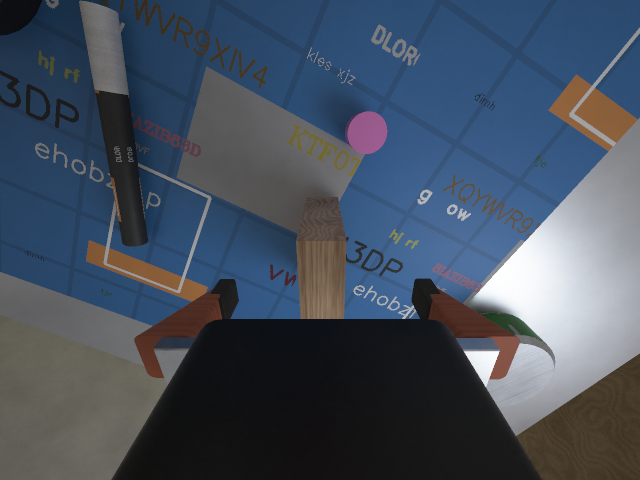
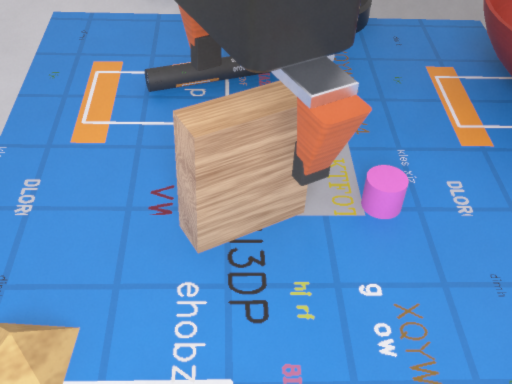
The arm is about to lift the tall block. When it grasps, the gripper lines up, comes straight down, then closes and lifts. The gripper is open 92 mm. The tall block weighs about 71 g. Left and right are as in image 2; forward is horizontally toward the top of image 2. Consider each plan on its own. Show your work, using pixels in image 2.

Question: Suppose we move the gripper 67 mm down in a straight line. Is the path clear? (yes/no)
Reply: Path of the gripper's tip: (252, 114) to (248, 213)
Height above the table: 71 mm to 4 mm
After 39 mm, the body of the gripper hits the tall block at (221, 97).
Answer: no

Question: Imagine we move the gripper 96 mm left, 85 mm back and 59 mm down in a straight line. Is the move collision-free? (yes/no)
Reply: Path of the gripper's tip: (252, 114) to (28, 330)
Height above the table: 71 mm to 12 mm
Nothing is in the way.
Answer: yes

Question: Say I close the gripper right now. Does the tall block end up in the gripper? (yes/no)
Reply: Open fingertips: (209, 68) and (304, 170)
Their height above the table: 71 mm
Way in: clear.
The fingers overlap it by 5 mm from their tips.
Width at the pads: 22 mm
Once gripped, the pads press on it head-on.
Weight: about 71 g
Center of mass: (244, 166), 3 mm horizontally from the middle of where it's gripped
The pads can hold that.
Answer: yes
